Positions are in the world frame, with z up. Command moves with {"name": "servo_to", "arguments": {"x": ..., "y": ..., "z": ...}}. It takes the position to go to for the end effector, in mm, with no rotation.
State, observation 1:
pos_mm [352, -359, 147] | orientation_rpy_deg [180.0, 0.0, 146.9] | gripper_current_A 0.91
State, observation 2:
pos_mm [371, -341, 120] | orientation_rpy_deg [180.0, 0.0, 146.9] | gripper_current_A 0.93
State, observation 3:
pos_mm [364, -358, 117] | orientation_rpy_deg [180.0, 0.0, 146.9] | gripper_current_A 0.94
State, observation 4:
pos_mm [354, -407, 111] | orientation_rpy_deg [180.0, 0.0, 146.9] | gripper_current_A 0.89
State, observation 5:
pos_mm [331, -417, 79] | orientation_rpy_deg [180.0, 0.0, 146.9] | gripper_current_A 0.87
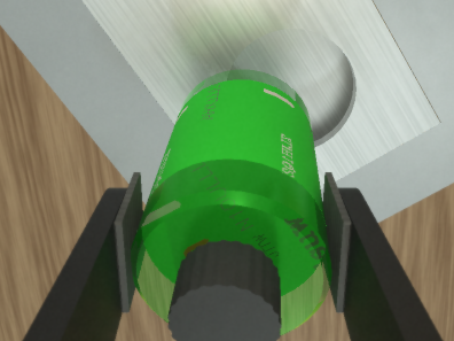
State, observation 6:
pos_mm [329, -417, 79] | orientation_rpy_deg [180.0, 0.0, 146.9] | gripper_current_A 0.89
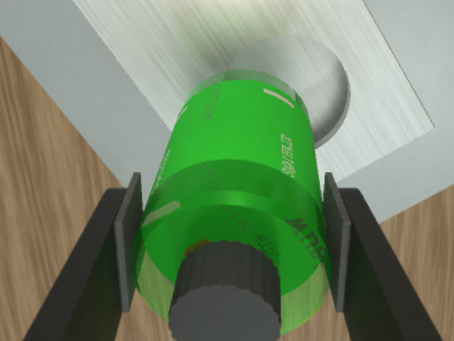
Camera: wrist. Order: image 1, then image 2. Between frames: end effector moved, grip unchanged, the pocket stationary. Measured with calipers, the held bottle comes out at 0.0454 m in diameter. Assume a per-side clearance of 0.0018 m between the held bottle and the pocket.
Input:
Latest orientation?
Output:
[180.0, 0.0, 146.9]
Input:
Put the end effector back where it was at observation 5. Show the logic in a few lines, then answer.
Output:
Now at [329, -417, 79]
Move by [2, 0, 0]
x: 329 + 2 = 331
y: -417 + 0 = -417
z: 79 + 0 = 79
Final answer: {"name": "servo_to", "arguments": {"x": 331, "y": -417, "z": 79}}
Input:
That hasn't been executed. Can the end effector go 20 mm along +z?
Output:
{"name": "servo_to", "arguments": {"x": 329, "y": -417, "z": 99}}
